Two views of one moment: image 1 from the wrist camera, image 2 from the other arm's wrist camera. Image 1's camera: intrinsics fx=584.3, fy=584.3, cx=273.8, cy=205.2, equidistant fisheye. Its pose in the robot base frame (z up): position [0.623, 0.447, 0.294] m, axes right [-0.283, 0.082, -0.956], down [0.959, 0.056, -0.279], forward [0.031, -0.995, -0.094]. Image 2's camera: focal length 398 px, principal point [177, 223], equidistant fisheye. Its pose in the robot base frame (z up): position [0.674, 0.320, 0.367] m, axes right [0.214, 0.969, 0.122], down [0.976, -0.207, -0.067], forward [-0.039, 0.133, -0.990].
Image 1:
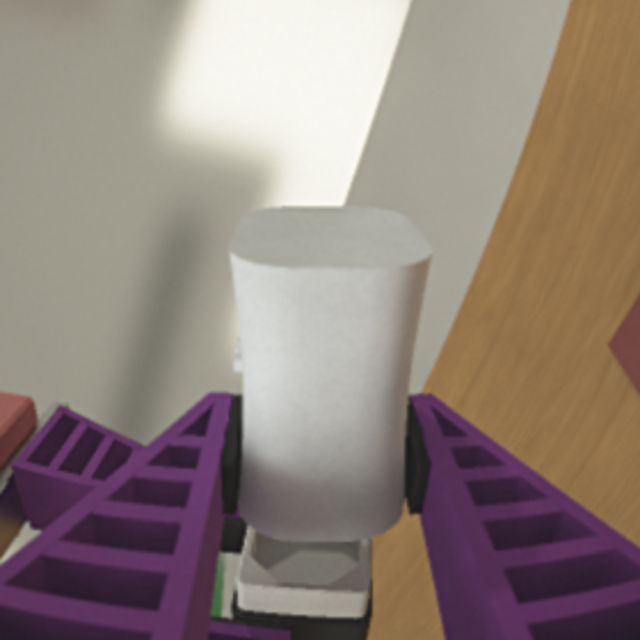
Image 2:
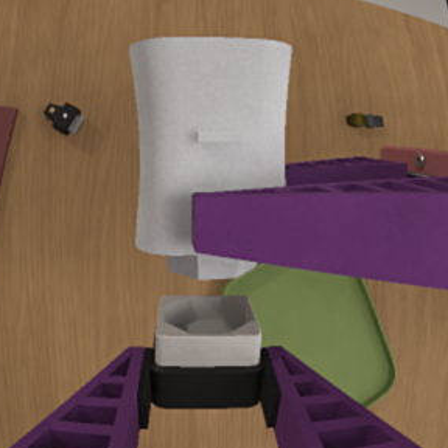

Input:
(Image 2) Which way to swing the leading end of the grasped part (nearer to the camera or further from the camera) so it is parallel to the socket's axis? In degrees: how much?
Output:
Nearer, 1.0°
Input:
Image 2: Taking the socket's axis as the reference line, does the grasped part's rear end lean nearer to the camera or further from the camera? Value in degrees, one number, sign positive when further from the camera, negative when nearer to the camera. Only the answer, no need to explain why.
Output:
-1.0
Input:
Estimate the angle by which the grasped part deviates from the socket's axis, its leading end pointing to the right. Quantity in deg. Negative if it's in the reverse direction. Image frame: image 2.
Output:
1.3
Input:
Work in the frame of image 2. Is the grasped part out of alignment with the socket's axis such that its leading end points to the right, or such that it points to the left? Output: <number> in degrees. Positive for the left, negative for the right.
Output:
-1.3
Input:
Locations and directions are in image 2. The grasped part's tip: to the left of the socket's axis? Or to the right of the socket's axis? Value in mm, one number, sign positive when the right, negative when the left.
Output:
0.7
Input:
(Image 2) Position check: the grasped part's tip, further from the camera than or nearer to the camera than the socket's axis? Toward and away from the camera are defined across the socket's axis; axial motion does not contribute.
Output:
Further
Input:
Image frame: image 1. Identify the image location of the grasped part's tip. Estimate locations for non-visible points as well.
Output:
[318, 501]
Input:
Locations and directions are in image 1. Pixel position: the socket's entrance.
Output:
[307, 544]
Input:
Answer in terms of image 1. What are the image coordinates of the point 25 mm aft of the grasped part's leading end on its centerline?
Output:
[322, 402]
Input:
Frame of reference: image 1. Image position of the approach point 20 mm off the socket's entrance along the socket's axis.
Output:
[311, 479]
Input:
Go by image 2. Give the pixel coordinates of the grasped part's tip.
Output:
[210, 264]
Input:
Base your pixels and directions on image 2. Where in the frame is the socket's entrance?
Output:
[206, 313]
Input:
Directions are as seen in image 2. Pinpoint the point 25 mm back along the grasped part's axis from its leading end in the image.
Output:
[210, 175]
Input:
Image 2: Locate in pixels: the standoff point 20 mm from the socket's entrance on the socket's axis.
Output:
[208, 247]
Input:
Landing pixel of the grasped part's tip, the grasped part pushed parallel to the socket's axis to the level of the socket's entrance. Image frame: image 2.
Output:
[209, 310]
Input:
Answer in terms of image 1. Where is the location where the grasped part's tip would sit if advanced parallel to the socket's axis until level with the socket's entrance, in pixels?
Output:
[315, 547]
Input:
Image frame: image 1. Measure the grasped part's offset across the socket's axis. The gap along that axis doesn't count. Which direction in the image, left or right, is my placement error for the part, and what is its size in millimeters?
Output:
Right, 1.8 mm
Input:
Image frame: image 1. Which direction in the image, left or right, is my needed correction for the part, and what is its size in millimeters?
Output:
Left, 1.8 mm
